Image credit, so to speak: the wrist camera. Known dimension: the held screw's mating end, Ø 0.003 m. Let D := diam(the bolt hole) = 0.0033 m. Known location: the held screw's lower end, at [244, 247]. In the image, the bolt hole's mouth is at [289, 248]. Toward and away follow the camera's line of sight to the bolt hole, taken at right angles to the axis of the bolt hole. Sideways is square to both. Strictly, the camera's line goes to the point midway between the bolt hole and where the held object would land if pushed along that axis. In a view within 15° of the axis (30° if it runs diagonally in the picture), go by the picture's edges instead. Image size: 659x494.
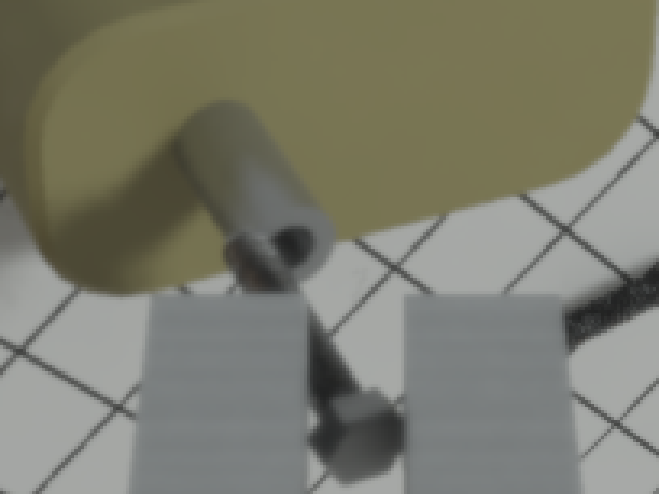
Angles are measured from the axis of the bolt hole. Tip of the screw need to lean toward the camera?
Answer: No
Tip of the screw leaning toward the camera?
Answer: Yes
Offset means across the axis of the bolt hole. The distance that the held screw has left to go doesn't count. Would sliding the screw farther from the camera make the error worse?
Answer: No
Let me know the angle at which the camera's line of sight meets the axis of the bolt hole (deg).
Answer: 43
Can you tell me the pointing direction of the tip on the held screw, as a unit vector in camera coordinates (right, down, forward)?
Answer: [-0.40, -0.54, 0.74]
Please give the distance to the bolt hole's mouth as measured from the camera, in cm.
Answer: 13.4 cm
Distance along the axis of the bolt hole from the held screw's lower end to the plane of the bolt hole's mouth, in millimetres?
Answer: 0.2 mm
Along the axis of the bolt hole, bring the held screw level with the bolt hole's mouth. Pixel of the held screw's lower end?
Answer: [243, 244]
